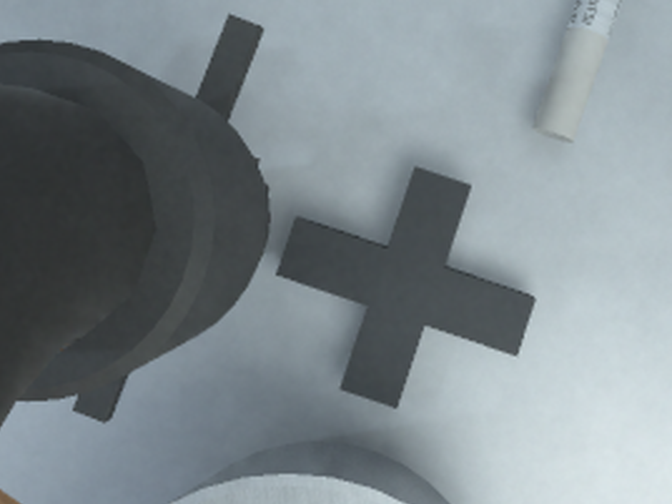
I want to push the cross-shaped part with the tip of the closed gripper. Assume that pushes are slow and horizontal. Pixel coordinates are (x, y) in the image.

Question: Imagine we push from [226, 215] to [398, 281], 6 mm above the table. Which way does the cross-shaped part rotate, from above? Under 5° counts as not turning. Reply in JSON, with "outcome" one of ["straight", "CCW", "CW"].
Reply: {"outcome": "straight"}
